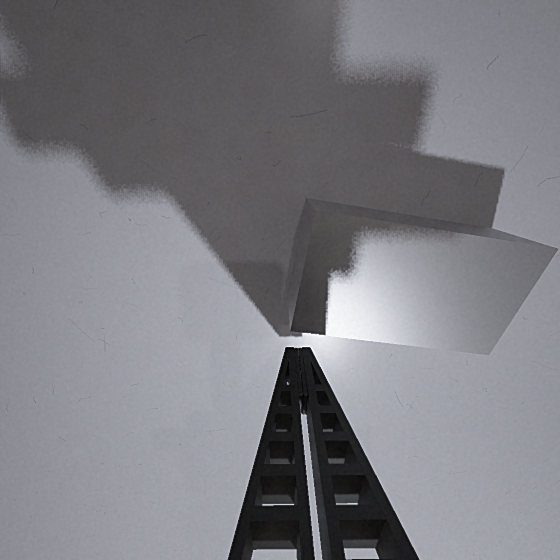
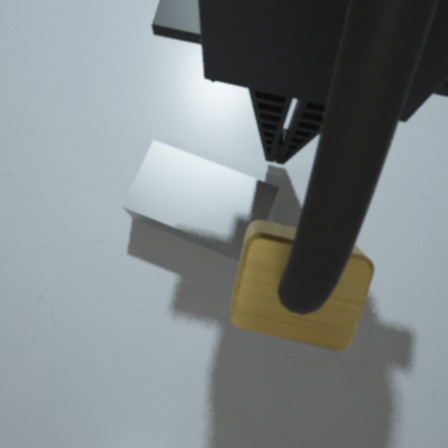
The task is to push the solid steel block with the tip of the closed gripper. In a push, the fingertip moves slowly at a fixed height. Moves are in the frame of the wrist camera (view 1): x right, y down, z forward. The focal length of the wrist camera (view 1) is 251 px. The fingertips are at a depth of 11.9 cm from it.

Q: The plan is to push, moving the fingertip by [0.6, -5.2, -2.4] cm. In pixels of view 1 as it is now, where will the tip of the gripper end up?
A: [316, 239]

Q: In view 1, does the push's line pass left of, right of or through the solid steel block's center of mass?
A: Left of it

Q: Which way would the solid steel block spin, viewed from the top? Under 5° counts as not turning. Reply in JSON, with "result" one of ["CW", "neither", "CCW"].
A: {"result": "CW"}

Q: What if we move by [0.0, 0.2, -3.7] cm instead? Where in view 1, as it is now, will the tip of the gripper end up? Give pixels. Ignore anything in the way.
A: [305, 395]

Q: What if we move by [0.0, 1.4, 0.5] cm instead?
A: [296, 381]

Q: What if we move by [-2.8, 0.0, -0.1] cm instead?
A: [238, 357]

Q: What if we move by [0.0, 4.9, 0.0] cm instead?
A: [297, 458]

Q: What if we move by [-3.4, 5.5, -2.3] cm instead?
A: [212, 519]

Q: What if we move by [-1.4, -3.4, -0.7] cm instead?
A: [268, 286]

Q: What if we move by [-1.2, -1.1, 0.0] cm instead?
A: [273, 334]
